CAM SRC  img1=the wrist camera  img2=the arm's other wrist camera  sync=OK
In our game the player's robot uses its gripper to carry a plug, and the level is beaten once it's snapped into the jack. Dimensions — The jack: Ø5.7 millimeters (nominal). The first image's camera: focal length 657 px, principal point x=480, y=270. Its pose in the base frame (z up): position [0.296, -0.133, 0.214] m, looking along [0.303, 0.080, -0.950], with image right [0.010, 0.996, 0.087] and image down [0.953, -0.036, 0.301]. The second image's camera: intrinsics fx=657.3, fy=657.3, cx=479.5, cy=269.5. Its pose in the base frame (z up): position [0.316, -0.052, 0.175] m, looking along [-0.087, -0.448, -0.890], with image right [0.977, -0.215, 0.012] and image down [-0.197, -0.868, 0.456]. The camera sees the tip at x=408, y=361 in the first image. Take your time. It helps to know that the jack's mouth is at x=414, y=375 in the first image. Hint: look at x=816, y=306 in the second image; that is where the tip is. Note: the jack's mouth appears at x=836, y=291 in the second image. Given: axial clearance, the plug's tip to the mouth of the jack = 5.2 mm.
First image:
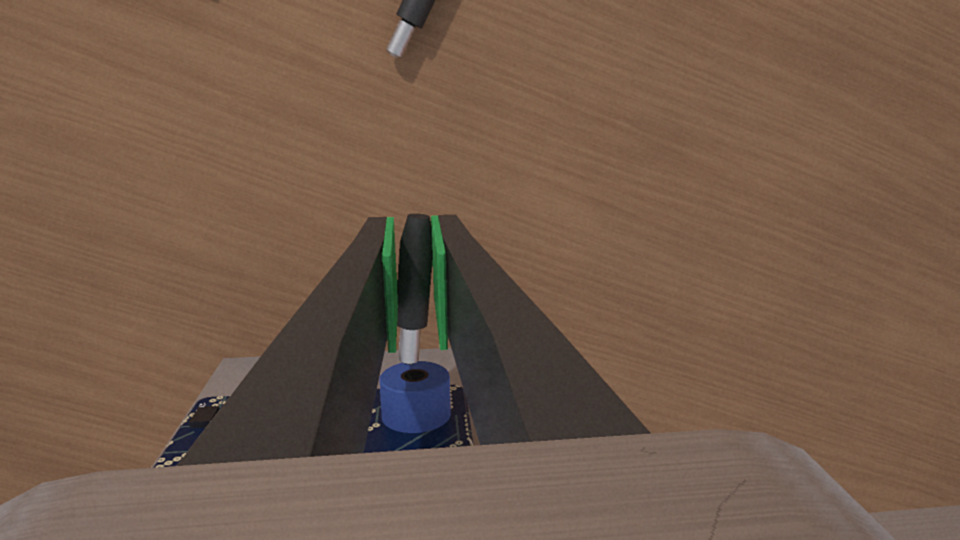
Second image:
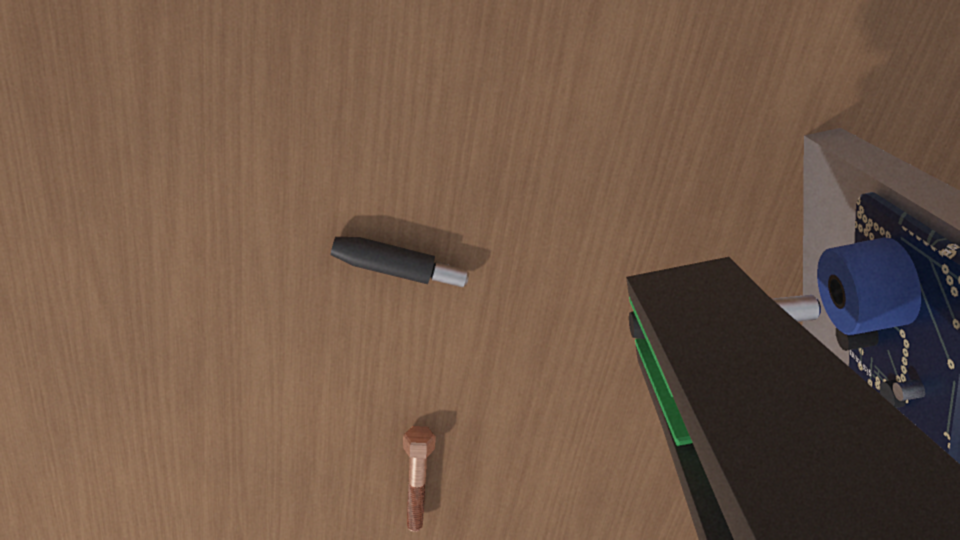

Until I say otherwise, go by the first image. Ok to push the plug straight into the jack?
Not yet. Tilt the plug's rear end 6° left, pivoting on its tip. Move the plug 2 mm right and 2 mm farther from the camera. Then push it straight in.
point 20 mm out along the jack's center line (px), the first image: x=411, y=306
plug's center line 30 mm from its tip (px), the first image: x=416, y=253
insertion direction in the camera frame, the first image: [0.01, 0.95, 0.30]
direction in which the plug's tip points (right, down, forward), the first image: [-0.10, 0.95, 0.29]
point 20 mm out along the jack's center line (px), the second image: x=743, y=309
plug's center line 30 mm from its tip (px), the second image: x=676, y=320
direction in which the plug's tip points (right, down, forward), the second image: [0.99, -0.10, -0.04]
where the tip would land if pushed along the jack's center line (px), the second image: x=841, y=302
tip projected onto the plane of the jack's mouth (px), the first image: x=409, y=379
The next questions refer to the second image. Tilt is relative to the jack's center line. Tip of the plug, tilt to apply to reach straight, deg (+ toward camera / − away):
3°
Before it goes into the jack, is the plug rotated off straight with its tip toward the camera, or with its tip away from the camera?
It's rotated with its tip away from the camera.
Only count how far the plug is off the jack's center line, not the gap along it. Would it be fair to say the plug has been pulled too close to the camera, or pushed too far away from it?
pulled
